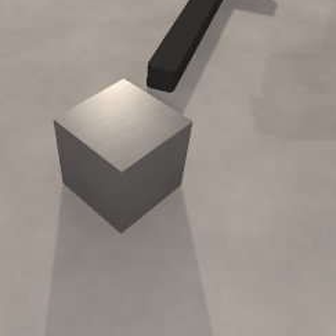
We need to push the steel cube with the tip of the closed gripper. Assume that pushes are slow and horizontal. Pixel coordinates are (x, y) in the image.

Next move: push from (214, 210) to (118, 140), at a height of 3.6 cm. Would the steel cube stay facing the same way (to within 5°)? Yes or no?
No

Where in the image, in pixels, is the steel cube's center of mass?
(122, 154)

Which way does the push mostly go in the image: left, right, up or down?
left
